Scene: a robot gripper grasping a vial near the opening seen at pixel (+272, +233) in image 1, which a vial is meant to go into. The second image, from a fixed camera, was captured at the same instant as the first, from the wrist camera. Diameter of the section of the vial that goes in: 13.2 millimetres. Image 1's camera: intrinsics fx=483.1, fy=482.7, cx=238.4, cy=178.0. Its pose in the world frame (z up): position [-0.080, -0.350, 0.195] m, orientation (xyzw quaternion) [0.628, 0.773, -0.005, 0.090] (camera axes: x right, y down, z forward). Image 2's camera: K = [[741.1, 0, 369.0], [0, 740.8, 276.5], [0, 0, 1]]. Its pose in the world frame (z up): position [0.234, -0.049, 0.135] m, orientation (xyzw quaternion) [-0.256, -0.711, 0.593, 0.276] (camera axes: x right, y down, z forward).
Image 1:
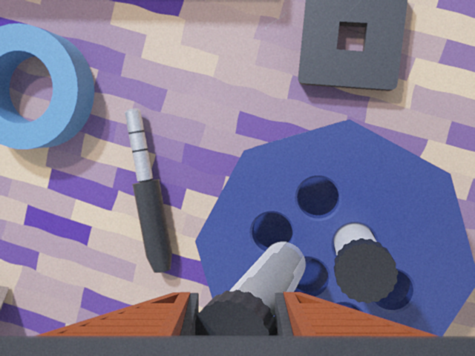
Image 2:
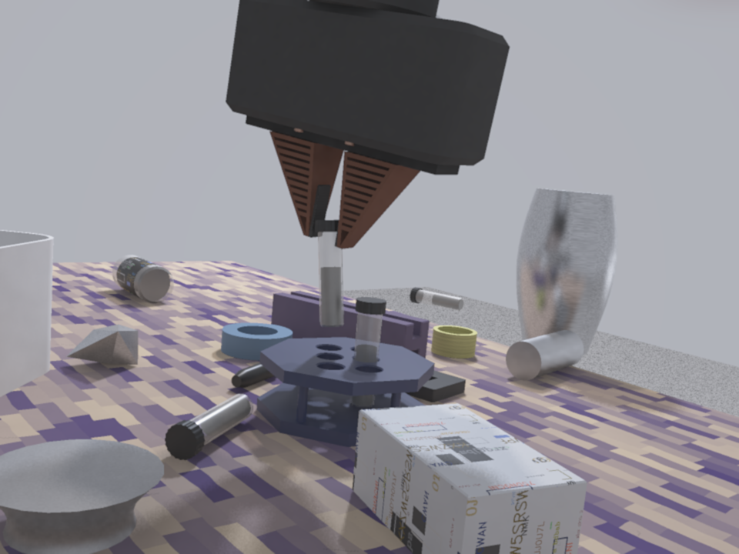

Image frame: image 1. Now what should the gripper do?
Swing the vial's tail end 8° to the right, pivoting on its tip. Shift the vial 5.2 mm to the left and 5.8 mm toward the top of the picture. Then guide it straight in.

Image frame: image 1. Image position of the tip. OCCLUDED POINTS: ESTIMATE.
(284,262)

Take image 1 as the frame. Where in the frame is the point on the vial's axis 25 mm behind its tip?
(267,287)

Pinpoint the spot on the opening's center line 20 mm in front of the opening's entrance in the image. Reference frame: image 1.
(266,247)

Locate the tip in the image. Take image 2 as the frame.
(332,325)

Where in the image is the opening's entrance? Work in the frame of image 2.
(329,347)

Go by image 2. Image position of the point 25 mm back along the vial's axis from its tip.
(330,280)

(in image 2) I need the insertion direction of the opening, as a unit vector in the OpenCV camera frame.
[-0.09, 0.99, 0.14]

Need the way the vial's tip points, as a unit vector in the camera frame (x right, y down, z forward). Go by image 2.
[0.02, 1.00, 0.07]

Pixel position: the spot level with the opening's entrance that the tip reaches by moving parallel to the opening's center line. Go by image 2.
(329,350)

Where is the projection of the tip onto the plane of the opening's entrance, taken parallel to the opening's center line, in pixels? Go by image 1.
(287,250)
